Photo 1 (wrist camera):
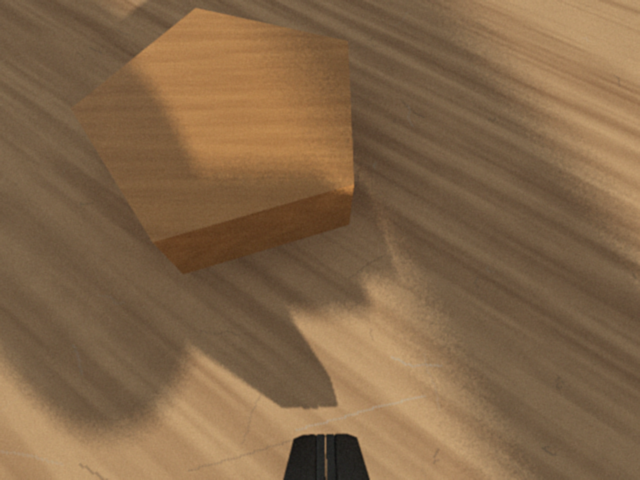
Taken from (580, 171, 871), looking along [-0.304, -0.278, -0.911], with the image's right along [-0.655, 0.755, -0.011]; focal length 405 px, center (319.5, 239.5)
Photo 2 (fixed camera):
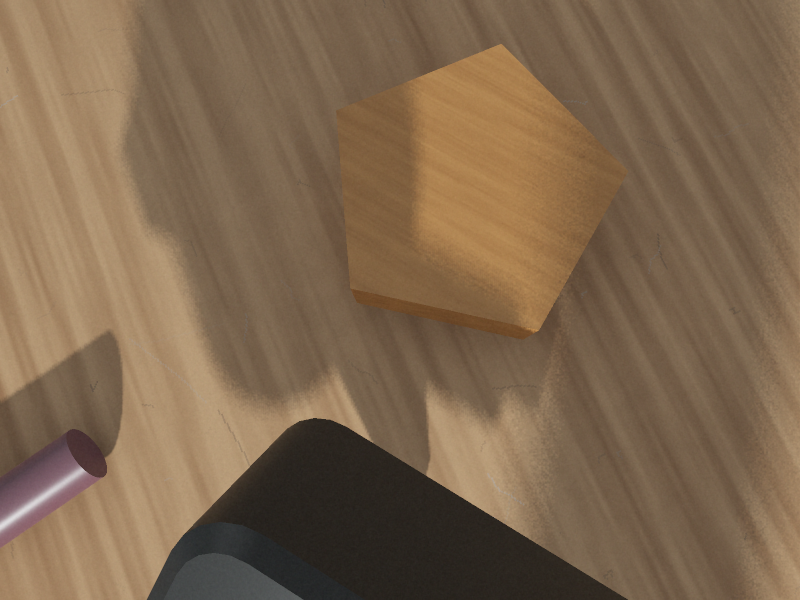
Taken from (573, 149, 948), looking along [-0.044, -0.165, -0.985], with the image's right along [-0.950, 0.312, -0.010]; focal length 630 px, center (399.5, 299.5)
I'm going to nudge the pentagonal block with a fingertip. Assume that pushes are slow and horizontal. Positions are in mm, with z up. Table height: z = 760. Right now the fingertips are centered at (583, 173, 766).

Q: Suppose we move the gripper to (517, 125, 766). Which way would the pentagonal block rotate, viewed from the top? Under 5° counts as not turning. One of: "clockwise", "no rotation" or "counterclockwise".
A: counterclockwise
